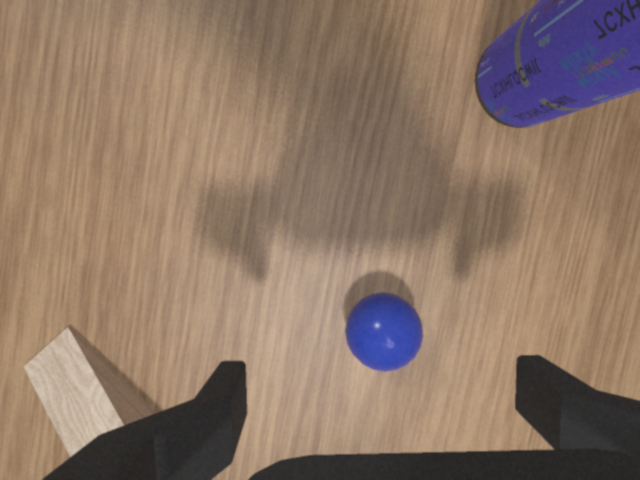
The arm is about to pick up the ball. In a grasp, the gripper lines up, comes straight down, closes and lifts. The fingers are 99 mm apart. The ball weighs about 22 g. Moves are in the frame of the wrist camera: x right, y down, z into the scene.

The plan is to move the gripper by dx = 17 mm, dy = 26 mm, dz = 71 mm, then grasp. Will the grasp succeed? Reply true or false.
false
